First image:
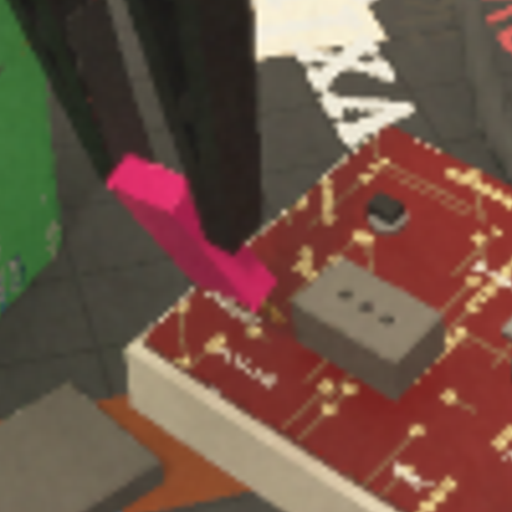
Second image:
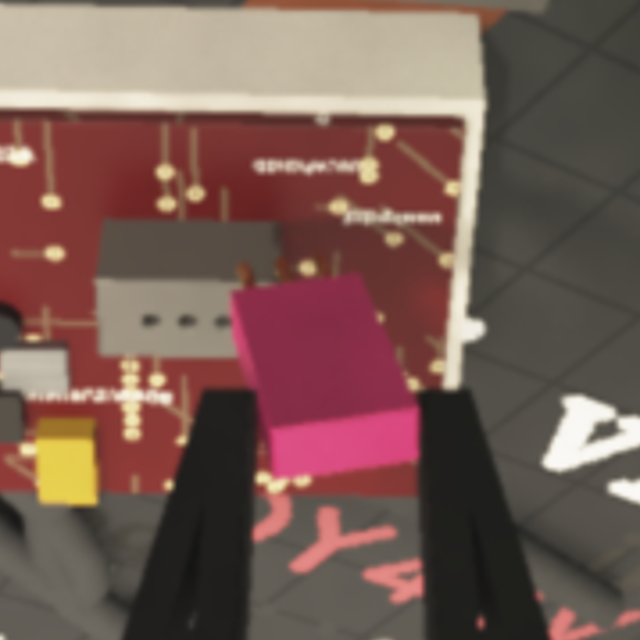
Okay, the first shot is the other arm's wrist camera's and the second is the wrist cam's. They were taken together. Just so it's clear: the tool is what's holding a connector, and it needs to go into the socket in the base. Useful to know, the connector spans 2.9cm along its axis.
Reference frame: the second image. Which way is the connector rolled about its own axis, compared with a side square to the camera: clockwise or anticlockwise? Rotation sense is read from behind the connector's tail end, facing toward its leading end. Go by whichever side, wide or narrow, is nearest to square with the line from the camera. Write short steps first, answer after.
Across its leading end, its midline runs from [236, 269] to [325, 257]
Square to the camera, that would run from [238, 280] to [322, 247]
So it's rolled about 16° clockwise
So: Clockwise
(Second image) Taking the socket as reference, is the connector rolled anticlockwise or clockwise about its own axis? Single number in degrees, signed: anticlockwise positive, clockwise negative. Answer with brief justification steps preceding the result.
Across its leading end, its midline runs from [236, 269] to [325, 257]
Matched to the socket, that would run from [236, 268] to [325, 259]
So it's rolled about 2° anticlockwise
So: 2
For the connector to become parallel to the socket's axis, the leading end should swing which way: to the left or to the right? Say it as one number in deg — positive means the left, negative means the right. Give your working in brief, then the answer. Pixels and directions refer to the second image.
Leading end at [280, 263]
20 mm back along its center line: [323, 380]
If it were straight, that would be at [276, 444]
The difference has a component of 43.1 px to the right
At about 12.18 px/mm, that's 43.1 / 12.18 = 3.5 mm
Its tail end leans asin(3.5 / 20) = 10° that way, so its leading end points to the left
So: -10
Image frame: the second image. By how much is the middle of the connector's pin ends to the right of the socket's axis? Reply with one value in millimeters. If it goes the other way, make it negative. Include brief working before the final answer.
Leading end at [280, 263], socket at [187, 322]
Gap along the axis ≈ 2.3 mm
Pushed straight in, it lands at [281, 245]
Its miss has a component of 89.3 px to the right
Scale that way ≈ 10.63 px/mm
Offset = 89.3 / 10.63 = 8.4 mm
So: 8.4
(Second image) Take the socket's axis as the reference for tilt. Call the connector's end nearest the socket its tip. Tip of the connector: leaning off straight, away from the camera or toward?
Away
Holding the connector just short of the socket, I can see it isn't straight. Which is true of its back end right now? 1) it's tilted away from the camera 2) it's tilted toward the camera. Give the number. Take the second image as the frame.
2
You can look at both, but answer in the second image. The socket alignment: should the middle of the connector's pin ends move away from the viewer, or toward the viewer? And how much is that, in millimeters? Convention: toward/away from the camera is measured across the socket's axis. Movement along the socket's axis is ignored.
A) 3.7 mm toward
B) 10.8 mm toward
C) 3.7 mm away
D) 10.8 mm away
D
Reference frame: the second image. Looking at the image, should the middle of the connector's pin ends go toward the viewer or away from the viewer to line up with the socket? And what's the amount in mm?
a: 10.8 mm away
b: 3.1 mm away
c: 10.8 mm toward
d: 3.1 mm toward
a
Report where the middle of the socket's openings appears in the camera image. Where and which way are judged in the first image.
[366, 306]
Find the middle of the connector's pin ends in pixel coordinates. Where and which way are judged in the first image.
[260, 312]
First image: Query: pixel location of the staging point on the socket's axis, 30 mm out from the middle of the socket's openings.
[352, 136]
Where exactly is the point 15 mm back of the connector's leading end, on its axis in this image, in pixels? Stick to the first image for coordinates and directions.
[206, 249]
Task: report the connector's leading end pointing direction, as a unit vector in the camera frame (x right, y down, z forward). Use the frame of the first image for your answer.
[0.36, 0.58, 0.73]
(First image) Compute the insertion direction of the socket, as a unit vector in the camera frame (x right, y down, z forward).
[0.03, 0.73, 0.69]
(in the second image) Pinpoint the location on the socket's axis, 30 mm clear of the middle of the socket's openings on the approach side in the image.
[165, 605]
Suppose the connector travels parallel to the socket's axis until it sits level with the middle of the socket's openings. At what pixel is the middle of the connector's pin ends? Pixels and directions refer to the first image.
[262, 324]
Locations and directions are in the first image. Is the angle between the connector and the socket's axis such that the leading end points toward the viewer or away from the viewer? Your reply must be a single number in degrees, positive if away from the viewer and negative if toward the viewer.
5
